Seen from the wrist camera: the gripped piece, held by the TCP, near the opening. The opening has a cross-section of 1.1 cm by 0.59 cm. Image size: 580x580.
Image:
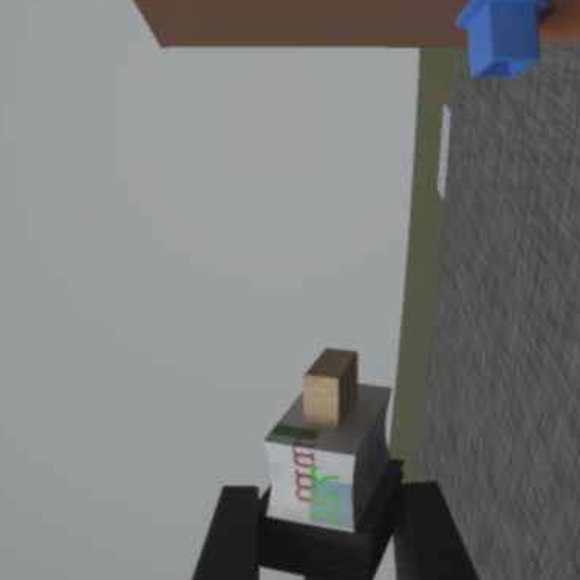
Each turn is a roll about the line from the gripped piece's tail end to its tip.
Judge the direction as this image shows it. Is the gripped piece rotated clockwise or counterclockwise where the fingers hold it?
clockwise
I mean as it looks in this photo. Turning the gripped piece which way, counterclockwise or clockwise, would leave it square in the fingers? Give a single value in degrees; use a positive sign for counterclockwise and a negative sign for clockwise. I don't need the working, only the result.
21
